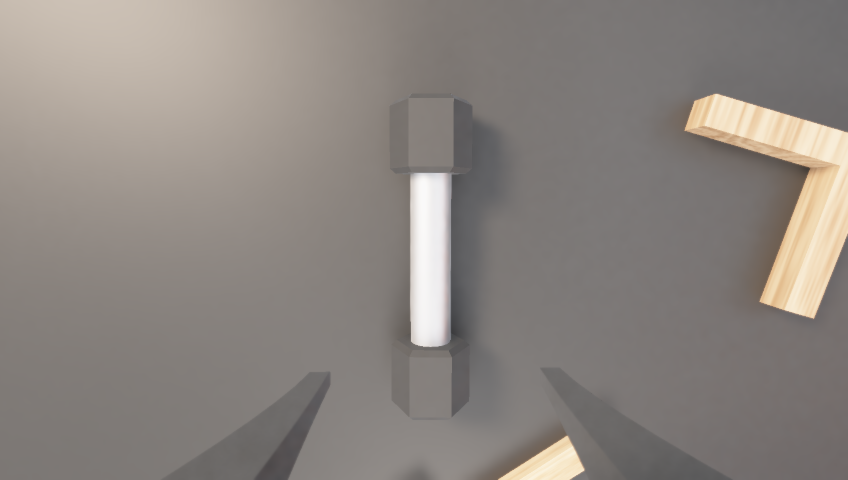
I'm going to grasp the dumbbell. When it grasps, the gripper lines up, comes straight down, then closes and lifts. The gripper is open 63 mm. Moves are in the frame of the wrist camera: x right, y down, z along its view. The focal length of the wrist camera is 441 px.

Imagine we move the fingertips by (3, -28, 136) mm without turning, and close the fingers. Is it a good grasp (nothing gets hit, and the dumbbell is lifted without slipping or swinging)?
Yes

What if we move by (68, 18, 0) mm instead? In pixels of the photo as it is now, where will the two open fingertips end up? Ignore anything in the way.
(554, 437) and (764, 433)

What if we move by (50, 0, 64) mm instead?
(472, 333) and (614, 330)
